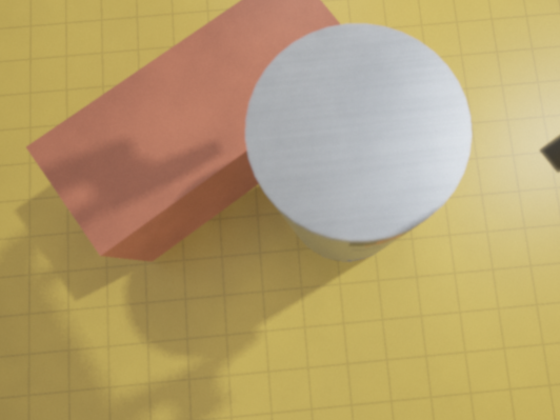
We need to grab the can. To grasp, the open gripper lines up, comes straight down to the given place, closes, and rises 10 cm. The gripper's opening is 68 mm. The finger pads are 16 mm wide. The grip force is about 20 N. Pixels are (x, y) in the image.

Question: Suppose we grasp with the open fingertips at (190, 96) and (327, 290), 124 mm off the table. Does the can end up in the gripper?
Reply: No
